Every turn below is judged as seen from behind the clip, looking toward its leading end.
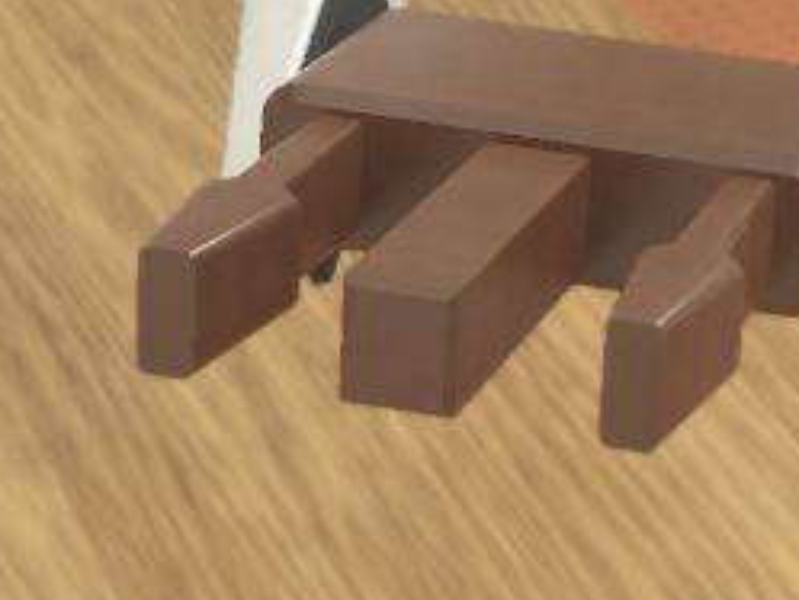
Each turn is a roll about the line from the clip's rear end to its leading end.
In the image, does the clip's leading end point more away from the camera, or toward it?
Toward
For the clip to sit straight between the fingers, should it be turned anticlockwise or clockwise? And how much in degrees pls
17° clockwise
